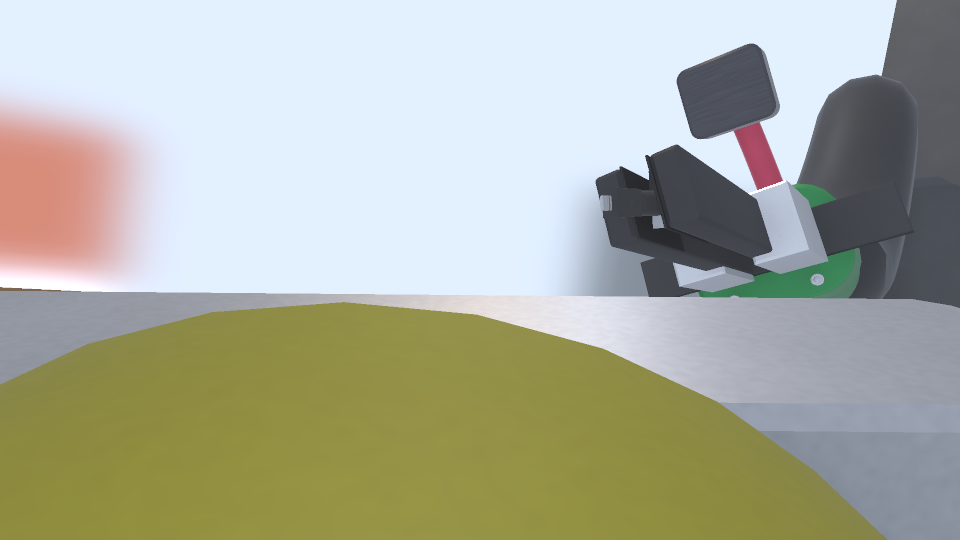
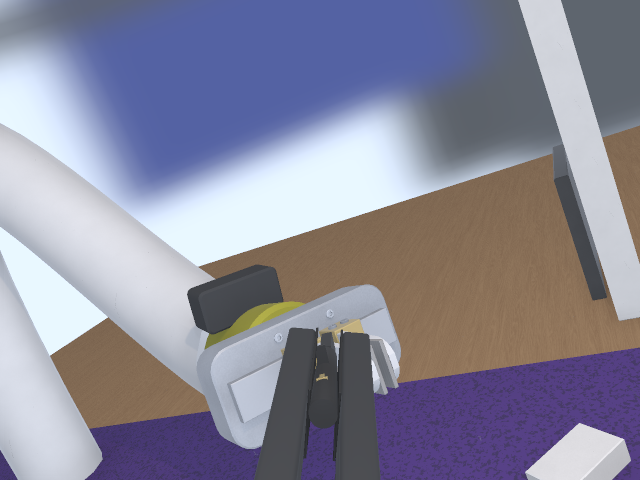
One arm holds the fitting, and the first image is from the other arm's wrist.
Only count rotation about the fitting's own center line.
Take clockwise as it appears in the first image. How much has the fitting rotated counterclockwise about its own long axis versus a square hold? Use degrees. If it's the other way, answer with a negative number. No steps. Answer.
-17
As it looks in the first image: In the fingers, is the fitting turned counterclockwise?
No
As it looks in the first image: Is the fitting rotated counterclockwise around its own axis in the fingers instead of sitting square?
No
